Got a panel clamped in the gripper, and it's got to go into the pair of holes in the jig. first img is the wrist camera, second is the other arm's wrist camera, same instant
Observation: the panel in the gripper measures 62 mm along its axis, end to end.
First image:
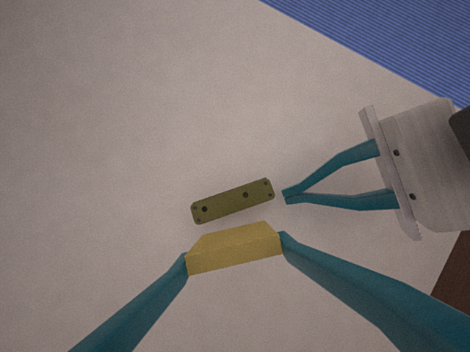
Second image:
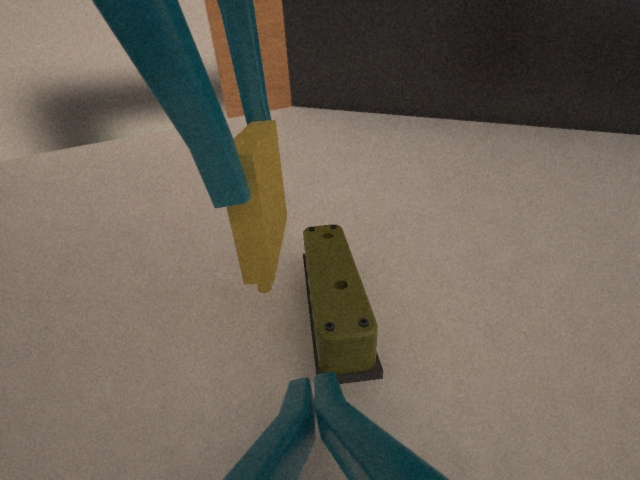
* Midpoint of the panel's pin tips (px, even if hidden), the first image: [235, 231]
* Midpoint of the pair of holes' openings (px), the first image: [225, 202]
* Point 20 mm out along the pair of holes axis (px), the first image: [223, 203]
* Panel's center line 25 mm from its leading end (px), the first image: [234, 238]
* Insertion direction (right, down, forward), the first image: [0.02, 0.12, 0.99]
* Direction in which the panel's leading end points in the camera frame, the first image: [0.02, 0.12, 0.99]
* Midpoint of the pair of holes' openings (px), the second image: [333, 257]
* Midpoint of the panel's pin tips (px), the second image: [271, 260]
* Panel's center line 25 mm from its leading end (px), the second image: [264, 216]
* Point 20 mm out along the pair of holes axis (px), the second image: [332, 223]
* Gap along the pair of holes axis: 2.3 mm
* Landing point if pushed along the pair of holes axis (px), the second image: [272, 264]
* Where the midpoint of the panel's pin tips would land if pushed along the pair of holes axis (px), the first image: [235, 230]
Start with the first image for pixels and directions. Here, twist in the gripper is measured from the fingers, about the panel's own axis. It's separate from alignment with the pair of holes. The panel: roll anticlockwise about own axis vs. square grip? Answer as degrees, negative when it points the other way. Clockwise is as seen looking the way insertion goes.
+1
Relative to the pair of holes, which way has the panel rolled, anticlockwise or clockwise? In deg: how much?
6 degrees clockwise
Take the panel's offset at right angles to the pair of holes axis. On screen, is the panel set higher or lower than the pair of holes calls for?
lower
